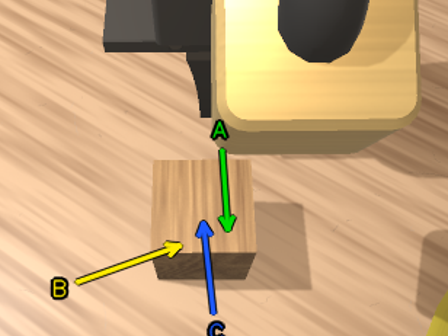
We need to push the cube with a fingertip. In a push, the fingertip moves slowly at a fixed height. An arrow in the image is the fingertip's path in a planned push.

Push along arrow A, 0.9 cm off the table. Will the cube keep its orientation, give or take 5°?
No.
